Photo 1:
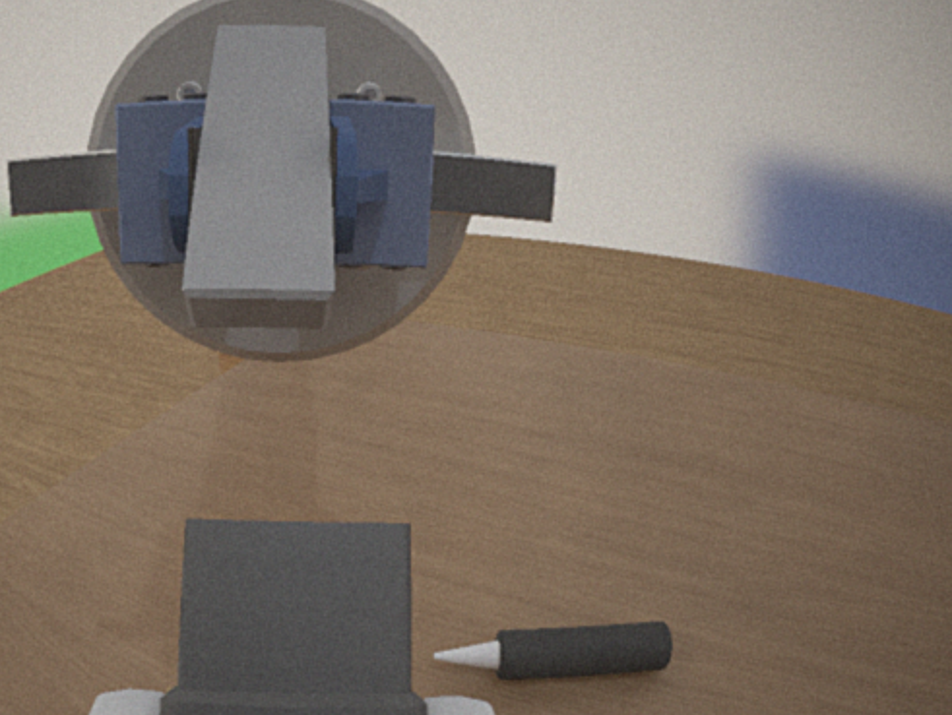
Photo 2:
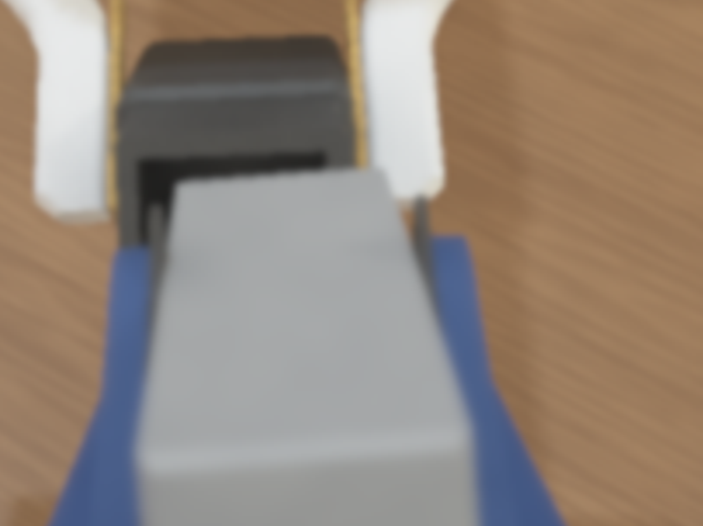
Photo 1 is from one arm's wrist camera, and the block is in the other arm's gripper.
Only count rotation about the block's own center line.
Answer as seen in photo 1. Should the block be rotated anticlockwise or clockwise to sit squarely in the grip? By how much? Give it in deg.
anticlockwise, 2 degrees
